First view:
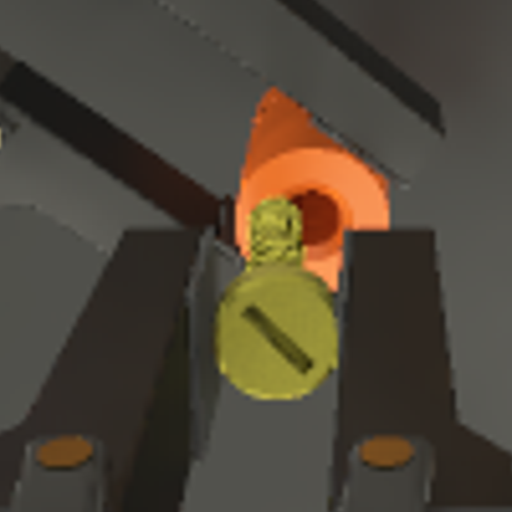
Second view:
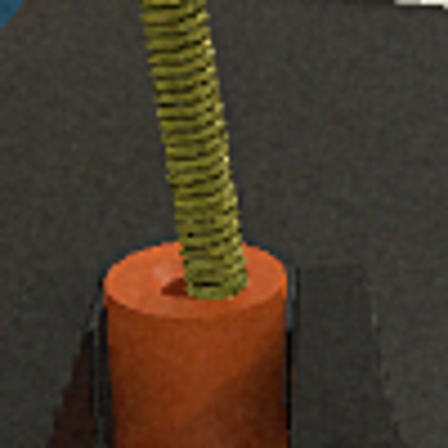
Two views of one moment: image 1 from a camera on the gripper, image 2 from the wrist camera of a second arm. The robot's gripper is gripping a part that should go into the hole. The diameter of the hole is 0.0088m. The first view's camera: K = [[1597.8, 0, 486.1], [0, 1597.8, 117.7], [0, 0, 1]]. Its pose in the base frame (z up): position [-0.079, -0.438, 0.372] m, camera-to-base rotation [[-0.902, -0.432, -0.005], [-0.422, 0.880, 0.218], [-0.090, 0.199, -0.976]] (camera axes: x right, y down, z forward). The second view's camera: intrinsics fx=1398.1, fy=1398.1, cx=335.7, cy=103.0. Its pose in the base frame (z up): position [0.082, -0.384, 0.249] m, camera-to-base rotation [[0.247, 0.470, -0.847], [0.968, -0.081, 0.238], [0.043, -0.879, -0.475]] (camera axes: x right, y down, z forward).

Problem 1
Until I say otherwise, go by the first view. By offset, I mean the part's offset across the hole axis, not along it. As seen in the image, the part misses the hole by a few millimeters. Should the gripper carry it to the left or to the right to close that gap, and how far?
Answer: To the right, 5.5 mm
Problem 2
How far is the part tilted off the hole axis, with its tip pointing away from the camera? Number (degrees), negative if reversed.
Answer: 6
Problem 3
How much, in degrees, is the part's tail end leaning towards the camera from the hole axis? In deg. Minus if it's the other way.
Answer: 6
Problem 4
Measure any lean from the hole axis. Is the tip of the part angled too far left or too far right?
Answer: Too far left
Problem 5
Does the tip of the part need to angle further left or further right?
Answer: Further right
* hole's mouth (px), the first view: [311, 222]
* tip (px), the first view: [274, 222]
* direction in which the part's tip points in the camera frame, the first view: [-0.14, -0.18, 0.97]
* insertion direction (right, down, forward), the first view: [-0.08, -0.28, 0.96]
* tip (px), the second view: [218, 287]
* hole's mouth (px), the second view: [195, 276]
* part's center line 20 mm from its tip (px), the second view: [194, 138]
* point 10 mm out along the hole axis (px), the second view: [193, 203]
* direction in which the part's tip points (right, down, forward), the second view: [0.12, 0.94, 0.32]
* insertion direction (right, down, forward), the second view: [0.00, 0.95, 0.31]
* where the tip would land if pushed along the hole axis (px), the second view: [218, 291]
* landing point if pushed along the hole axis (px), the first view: [275, 221]
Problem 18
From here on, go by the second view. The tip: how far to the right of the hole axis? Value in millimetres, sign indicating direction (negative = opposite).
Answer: 2.8
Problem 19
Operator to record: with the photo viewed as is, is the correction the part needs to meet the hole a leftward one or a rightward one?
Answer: Leftward
